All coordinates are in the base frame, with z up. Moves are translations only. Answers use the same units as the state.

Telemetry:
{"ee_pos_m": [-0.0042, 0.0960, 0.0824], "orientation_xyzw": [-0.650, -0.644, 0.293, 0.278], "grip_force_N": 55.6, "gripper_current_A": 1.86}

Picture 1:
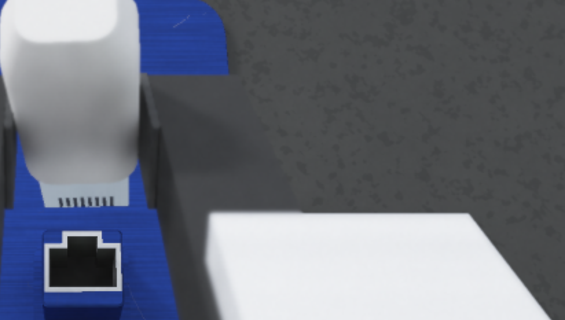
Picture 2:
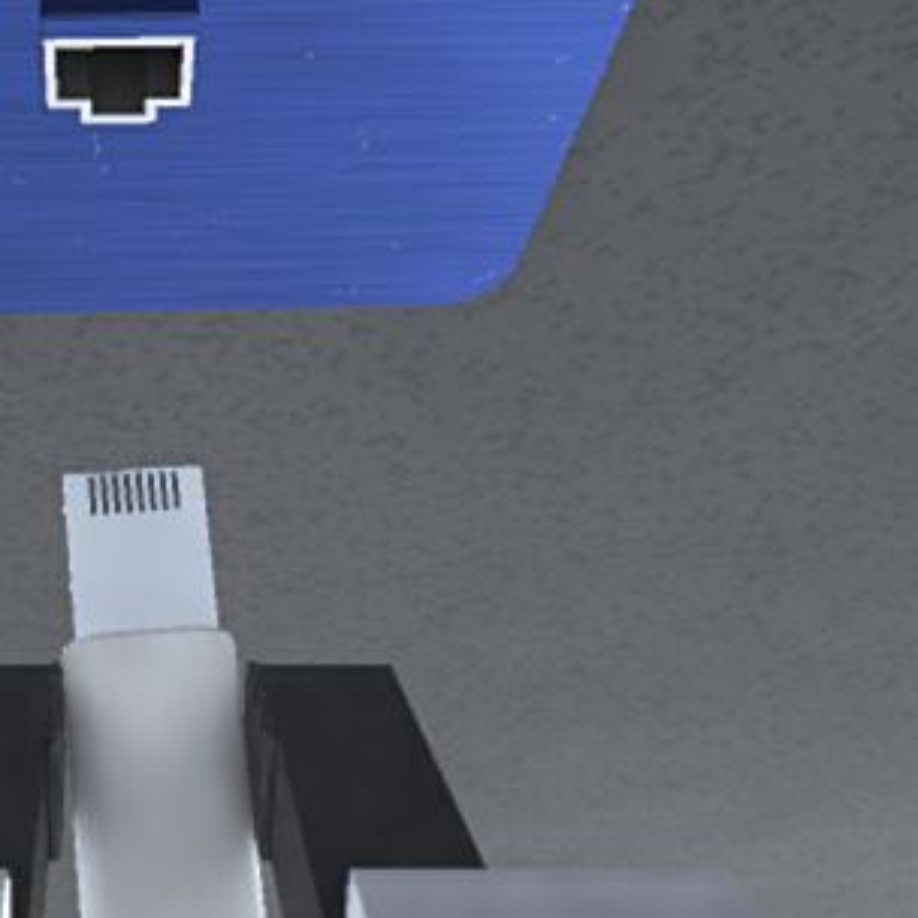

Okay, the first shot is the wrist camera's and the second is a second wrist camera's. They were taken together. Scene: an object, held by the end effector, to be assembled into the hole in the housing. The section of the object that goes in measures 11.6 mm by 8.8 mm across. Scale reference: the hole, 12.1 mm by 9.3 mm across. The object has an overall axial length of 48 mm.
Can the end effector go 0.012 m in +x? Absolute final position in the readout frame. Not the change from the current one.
[0.0078, 0.0960, 0.0824]
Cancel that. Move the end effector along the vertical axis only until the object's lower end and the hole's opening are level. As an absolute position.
[-0.0042, 0.0960, 0.0397]
